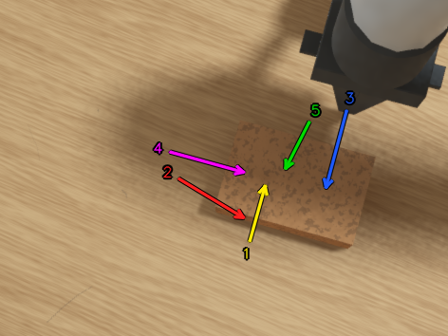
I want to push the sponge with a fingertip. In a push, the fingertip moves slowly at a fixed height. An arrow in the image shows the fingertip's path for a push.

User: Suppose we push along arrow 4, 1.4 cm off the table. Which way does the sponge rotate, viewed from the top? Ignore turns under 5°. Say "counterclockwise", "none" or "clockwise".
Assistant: none
